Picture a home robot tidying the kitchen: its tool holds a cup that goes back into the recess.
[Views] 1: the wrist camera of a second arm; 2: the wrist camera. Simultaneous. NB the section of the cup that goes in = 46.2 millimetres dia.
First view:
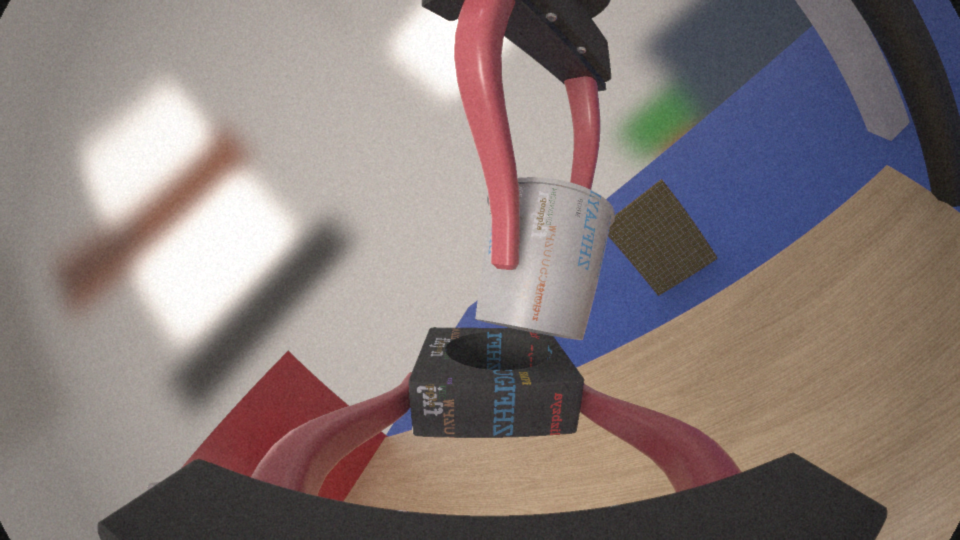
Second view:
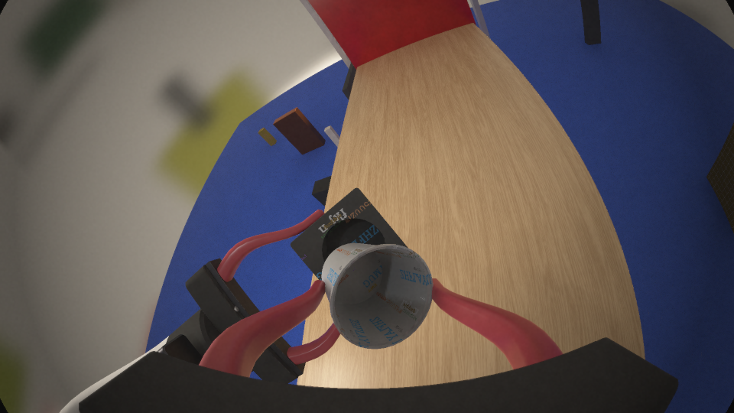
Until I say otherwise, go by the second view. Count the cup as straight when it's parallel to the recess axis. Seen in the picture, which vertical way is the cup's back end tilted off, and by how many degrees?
Up, 2°

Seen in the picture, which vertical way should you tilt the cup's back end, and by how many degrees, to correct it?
Down, 2°

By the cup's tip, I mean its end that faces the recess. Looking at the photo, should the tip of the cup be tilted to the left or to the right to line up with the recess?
To the right.

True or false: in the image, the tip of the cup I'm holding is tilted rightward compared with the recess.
False

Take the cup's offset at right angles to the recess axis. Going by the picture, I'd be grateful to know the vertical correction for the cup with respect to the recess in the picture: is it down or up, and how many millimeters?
Up, 15.3 mm

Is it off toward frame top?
No
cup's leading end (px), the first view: [528, 330]
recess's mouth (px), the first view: [498, 348]
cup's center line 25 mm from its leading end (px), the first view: [539, 273]
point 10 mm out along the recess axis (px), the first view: [499, 327]
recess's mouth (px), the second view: [354, 250]
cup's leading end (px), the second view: [353, 274]
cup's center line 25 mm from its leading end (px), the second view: [365, 284]
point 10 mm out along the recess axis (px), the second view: [353, 253]
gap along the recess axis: 11.7 mm
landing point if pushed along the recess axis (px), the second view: [354, 270]
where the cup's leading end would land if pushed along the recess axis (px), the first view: [527, 355]
